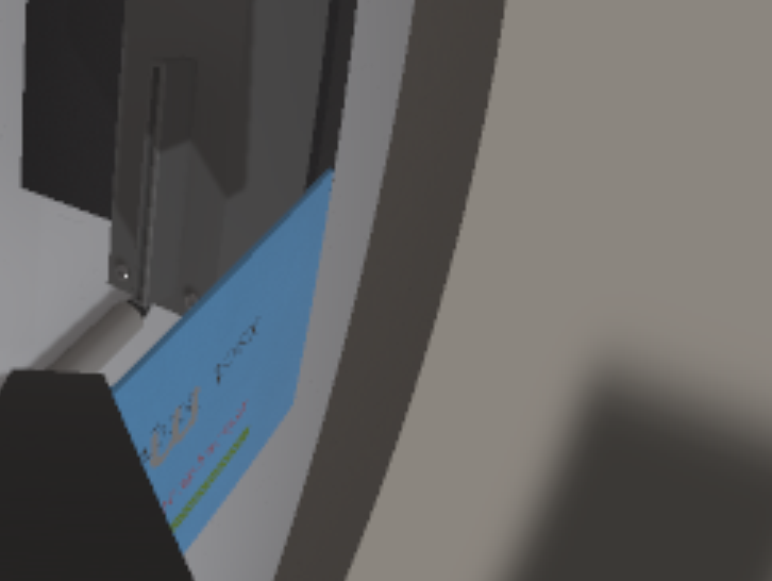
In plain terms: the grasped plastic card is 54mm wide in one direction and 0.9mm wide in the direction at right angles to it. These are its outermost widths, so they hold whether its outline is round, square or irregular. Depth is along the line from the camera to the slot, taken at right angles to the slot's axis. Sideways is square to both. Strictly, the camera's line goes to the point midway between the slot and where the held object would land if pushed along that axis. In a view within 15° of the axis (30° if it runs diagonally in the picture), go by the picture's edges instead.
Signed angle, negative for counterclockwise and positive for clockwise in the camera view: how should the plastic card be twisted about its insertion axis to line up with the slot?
-3°
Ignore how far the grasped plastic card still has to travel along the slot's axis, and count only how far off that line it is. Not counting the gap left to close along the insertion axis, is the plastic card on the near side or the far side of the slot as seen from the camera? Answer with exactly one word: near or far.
near
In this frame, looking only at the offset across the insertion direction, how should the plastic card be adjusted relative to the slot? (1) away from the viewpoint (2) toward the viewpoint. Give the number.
1
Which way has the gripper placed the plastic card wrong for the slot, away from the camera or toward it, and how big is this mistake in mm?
Toward the camera, 32.0 mm.
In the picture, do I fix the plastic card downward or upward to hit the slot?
Fix it upward in the picture.
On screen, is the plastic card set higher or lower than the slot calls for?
lower
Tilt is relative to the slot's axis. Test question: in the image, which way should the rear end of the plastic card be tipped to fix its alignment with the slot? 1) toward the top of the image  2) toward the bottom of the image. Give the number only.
1
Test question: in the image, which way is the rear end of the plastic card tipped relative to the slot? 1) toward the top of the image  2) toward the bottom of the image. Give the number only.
2
